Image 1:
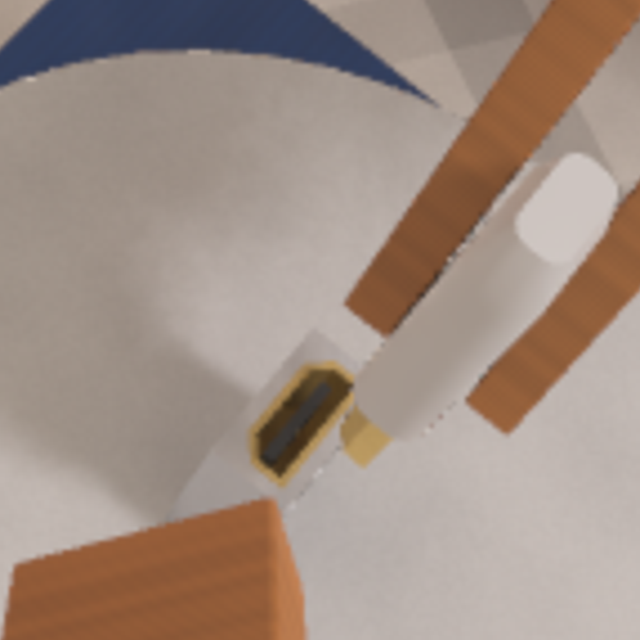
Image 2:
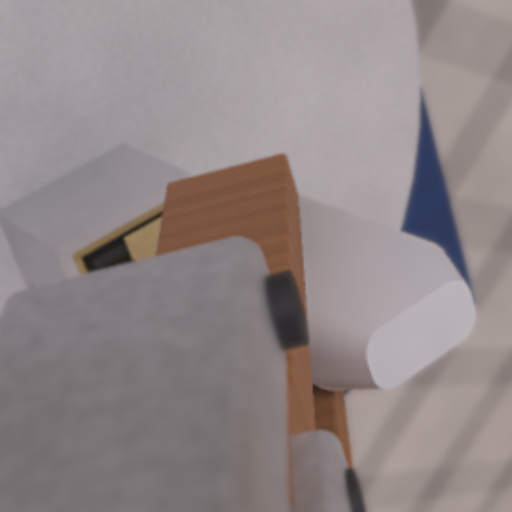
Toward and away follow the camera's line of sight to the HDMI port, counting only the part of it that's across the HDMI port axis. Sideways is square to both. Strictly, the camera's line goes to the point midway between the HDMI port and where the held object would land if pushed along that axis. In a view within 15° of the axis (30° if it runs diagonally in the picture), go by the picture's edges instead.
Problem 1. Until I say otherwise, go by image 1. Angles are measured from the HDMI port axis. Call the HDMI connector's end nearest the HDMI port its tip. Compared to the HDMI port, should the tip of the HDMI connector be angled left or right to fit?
Right.
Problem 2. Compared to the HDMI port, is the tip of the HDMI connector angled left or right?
Left.
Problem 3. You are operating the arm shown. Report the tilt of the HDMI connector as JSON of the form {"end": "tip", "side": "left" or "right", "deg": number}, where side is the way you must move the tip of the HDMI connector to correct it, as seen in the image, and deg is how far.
{"end": "tip", "side": "right", "deg": 3}
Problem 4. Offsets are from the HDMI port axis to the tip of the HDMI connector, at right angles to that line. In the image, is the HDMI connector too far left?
No
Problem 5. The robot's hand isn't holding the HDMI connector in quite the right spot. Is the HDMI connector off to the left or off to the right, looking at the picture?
It's off to the right.
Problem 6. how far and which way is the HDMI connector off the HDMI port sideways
6.0 mm right
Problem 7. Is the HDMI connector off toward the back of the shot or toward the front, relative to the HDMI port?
Toward the front
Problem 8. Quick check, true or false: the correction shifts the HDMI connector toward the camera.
False
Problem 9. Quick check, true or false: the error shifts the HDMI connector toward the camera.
True
